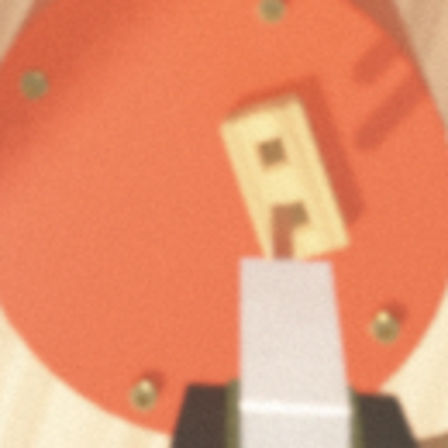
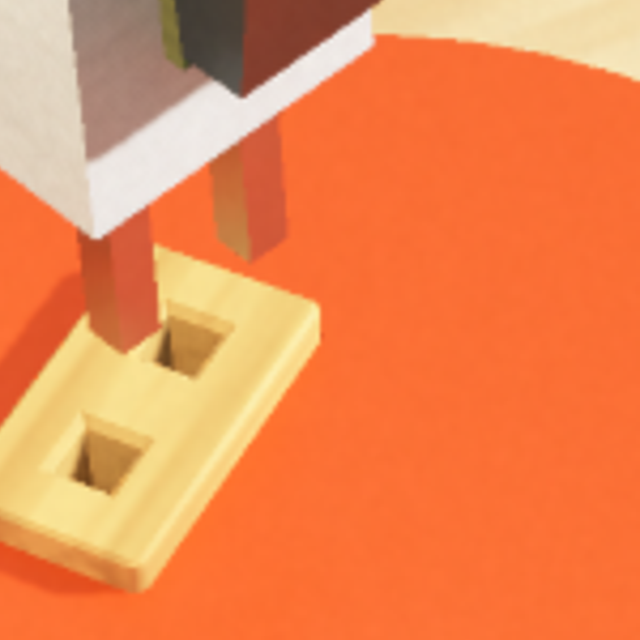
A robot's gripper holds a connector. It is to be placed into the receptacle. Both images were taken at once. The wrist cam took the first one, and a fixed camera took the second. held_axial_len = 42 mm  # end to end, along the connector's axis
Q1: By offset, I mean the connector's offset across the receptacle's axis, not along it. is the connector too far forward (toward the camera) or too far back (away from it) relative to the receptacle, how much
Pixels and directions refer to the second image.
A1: too far back, 1.8 mm
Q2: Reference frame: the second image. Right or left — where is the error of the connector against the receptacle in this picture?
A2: Right
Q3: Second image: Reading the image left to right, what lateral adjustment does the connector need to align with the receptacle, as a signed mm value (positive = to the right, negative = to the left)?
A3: -4.3 mm
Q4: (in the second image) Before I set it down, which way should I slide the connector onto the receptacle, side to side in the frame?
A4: Left
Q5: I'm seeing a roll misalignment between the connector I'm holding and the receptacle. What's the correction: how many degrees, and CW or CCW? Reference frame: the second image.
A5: 19° CCW
